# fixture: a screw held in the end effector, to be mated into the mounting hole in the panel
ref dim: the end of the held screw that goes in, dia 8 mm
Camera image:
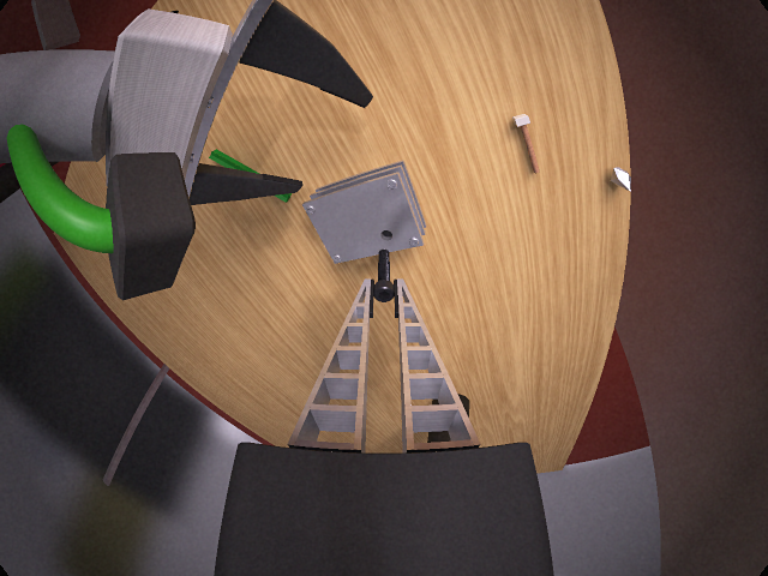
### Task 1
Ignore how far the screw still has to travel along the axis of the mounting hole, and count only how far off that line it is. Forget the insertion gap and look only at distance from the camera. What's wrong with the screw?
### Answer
Too far from the camera.
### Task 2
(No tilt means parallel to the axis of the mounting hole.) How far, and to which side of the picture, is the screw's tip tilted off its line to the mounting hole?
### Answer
10° to the left
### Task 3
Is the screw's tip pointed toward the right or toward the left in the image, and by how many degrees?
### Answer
Toward the left, 10°
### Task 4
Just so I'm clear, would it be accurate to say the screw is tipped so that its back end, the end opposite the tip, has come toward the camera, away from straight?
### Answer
Yes
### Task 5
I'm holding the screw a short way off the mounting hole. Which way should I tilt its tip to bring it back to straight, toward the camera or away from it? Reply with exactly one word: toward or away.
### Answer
toward
